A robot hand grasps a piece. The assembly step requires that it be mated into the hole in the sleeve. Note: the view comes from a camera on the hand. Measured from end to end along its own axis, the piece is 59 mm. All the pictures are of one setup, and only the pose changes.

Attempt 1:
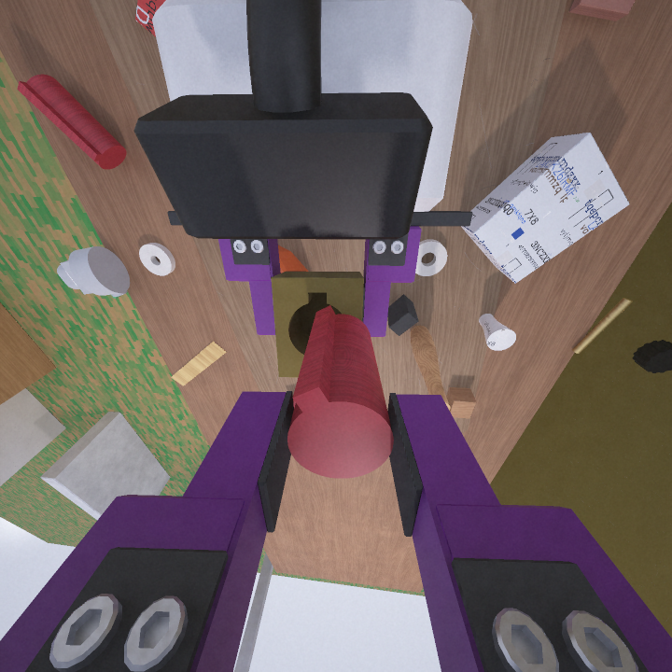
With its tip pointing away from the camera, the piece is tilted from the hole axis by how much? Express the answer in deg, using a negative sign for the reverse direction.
-6

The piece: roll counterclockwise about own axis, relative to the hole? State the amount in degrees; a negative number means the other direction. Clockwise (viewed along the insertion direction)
27

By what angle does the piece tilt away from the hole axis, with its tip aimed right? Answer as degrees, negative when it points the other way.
-1

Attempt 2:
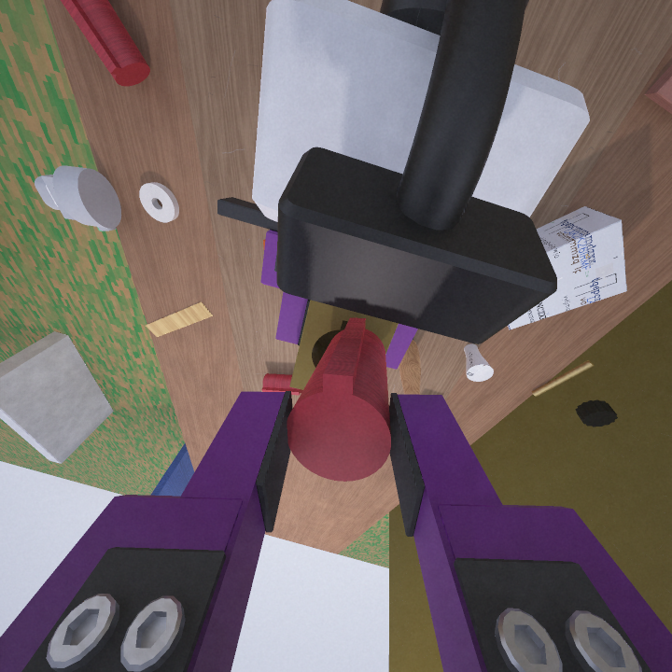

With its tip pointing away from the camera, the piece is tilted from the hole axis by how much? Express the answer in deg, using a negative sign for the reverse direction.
8

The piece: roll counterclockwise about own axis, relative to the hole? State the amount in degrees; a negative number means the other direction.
15

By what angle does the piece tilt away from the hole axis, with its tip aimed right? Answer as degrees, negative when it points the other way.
7

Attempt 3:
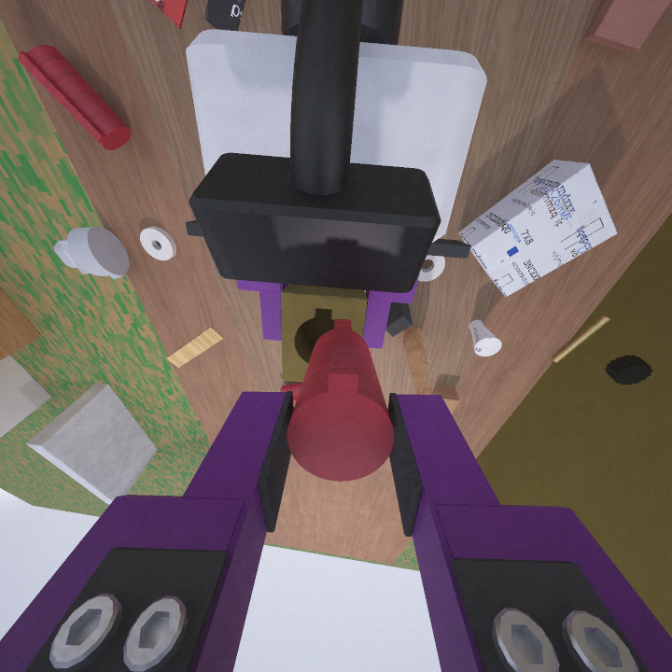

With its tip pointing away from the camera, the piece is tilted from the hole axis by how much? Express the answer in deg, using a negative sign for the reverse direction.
7

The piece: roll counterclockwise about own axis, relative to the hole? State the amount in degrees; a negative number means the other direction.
2

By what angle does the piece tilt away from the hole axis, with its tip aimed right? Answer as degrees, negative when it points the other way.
1

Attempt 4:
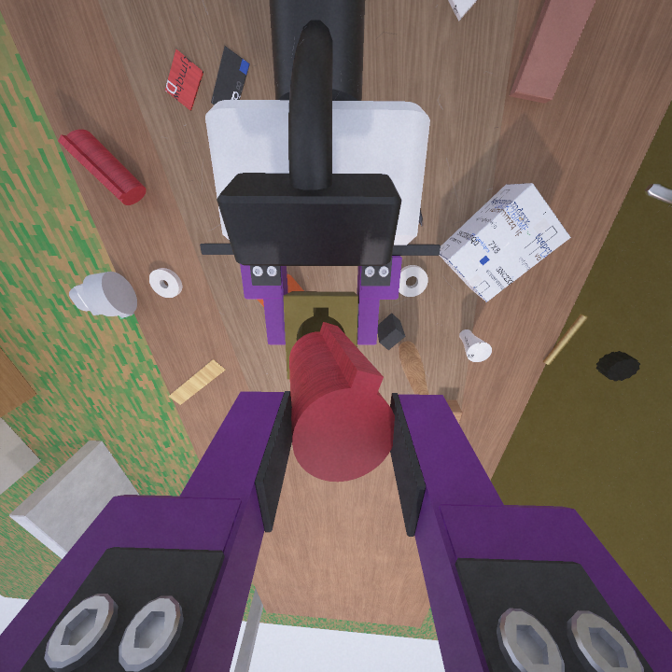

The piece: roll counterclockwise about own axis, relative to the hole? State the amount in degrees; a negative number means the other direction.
-19

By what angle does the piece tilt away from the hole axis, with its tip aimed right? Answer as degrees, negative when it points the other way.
-10

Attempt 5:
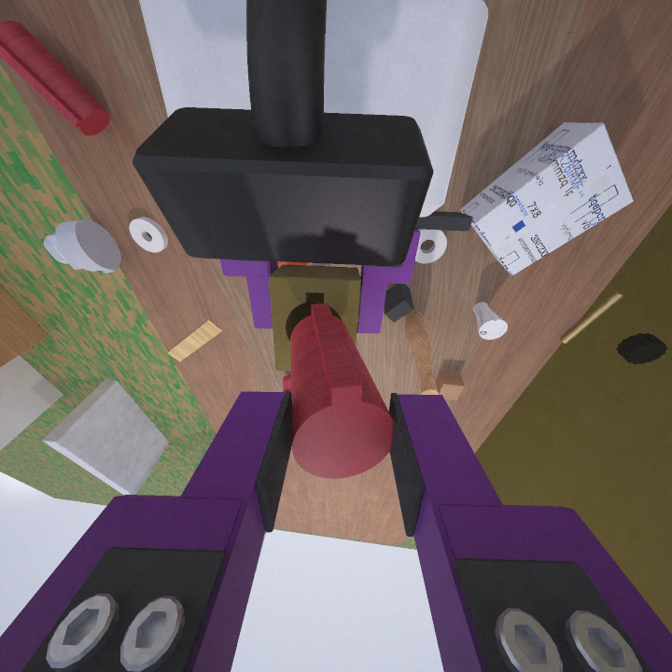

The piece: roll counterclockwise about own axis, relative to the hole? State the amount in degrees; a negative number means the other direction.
2

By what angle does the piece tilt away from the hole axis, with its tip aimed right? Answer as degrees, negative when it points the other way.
-11

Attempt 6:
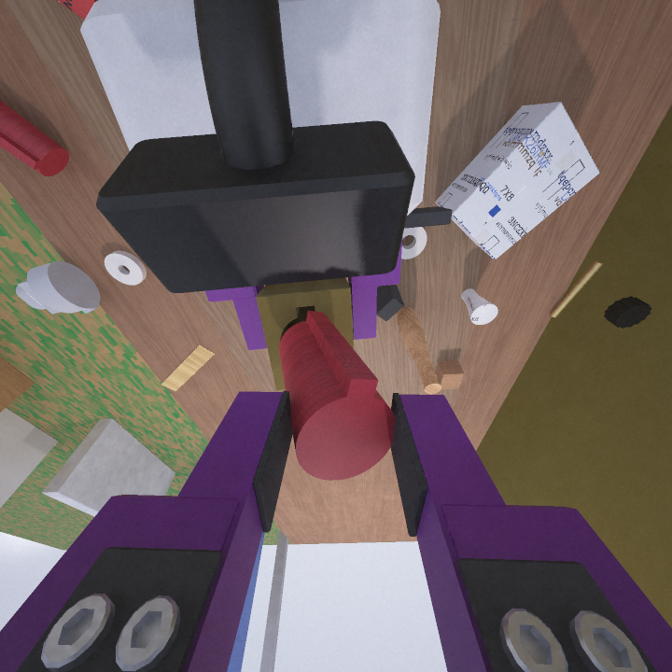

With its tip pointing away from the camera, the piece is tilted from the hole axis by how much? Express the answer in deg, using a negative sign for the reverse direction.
4

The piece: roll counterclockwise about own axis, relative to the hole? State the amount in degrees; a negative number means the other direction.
-17

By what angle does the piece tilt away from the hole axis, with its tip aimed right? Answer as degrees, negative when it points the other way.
-12

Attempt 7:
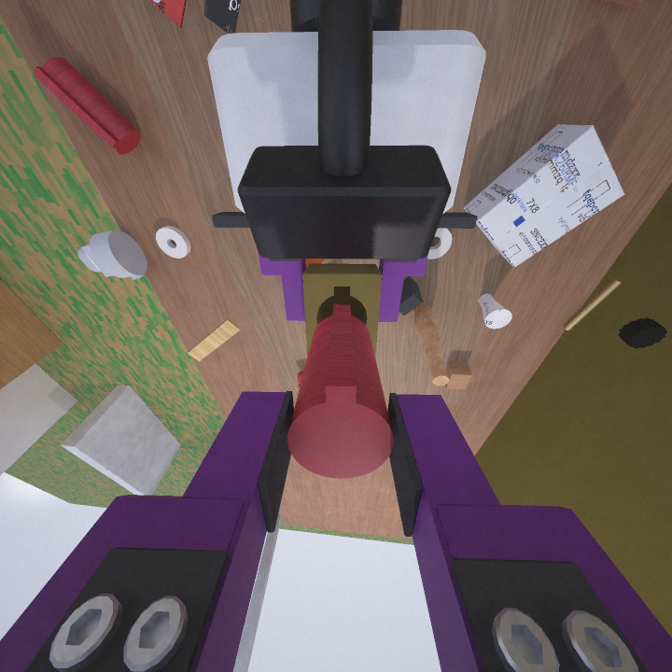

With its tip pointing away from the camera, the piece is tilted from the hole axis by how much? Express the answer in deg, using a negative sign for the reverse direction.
0

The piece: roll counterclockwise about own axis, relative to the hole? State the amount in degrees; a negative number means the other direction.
0

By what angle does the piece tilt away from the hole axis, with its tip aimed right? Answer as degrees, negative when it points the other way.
0

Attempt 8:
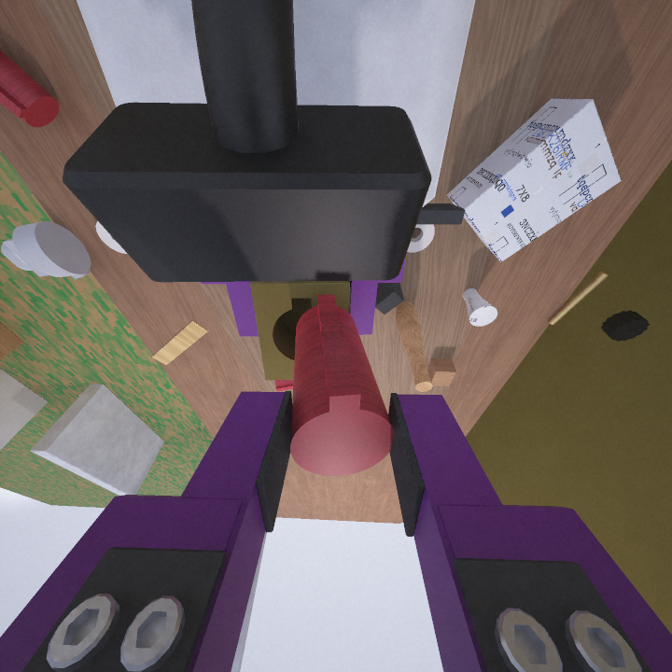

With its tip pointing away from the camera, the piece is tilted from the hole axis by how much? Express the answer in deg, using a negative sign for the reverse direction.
-3

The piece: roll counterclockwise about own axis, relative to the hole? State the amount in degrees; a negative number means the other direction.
0

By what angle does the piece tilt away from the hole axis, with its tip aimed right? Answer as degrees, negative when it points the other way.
-5
